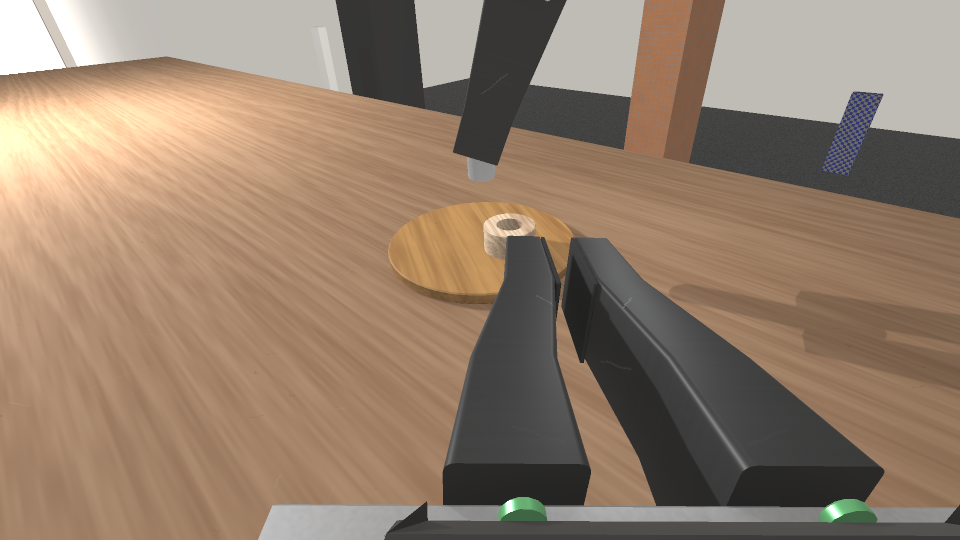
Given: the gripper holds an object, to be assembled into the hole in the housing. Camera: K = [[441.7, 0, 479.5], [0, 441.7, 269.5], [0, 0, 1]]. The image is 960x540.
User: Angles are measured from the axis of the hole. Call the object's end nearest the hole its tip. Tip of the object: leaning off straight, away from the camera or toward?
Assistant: Away
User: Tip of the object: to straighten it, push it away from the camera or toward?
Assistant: Toward
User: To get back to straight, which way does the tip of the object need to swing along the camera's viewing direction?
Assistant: Toward the camera
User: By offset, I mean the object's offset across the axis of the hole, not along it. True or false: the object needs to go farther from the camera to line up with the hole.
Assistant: False
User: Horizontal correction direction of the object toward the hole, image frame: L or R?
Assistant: R
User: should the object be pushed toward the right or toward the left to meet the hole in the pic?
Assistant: toward the right
